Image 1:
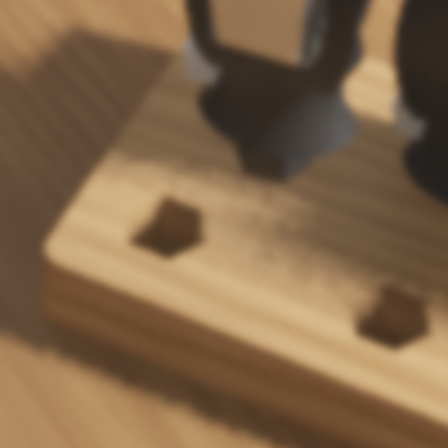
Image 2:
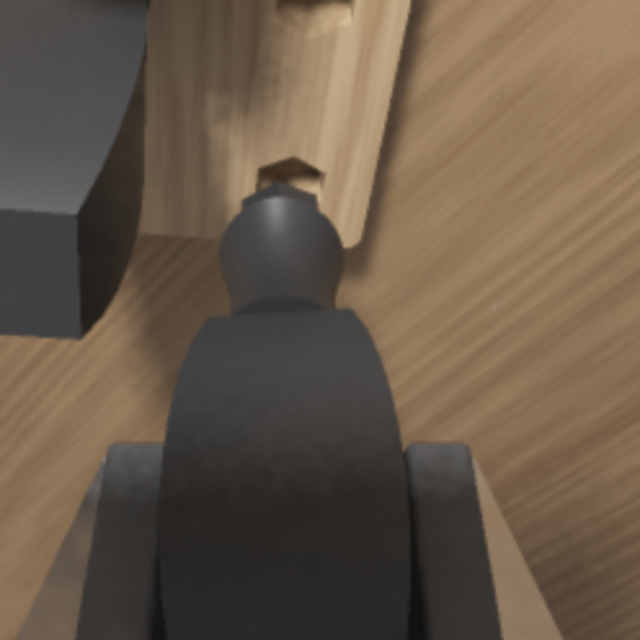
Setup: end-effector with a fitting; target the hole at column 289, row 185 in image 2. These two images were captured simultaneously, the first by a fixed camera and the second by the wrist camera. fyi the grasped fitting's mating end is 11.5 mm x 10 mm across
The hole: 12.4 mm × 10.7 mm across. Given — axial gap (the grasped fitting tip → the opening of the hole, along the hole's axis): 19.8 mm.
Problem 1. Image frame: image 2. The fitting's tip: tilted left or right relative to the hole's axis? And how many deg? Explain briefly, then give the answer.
Tip at (280, 211)
30 mm back along its center line: (286, 417)
If it were straight, that would be at (278, 416)
The difference has a component of 8.1 px right
At about 9.56 px/mm, that's 8.1 / 9.56 = 0.8 mm
Its back end leans asin(0.8 / 30) = 2° that way, so its tip points left
=> Left, 2°

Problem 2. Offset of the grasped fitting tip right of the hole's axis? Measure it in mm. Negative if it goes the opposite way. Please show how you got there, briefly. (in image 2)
Tip at (280, 211), hole at (289, 185)
Gap along the axis ≈ 19.8 mm
Pushed straight in, it lands at (281, 116)
Its miss has a component of 8.7 px left
Scale that way ≈ 6.5 px/mm
Offset = 8.7 / 6.5 = 1.3 mm
=> -1.3

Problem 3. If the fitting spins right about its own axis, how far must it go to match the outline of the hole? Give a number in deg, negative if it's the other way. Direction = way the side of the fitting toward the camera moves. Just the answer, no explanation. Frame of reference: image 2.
+9

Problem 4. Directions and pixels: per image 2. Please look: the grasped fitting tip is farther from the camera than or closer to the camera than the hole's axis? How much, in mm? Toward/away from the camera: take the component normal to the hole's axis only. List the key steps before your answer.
Image 2: tip at (280, 211), hole at (289, 185)
Image 1: tip at (273, 154), hole at (165, 227)
Let g be the gap along the axis, d the offset away from image 2's camera, and s the offset to the right in image 2
s ≈ -1.3 mm
In image 2 it looks 3.4 mm out along the axis: 0.68 g + 0.73 d = 3.4
In image 1 it looks 13.6 mm across the axis (right is positive): -0.96 d - 0.28 s = 13.6
Solving: g = 19.8 mm, d = -13.8 mm
=> Closer, 13.8 mm

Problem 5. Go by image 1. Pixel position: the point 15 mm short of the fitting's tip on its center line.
(280, 81)

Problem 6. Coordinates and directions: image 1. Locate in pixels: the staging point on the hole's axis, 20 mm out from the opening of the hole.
(174, 130)

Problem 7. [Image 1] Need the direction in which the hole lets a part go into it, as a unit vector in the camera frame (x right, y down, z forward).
[-0.10, 0.75, 0.66]

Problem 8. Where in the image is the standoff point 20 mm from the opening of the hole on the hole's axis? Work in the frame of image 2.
(290, 284)

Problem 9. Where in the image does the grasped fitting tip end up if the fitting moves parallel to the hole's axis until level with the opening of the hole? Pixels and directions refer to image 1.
(262, 249)
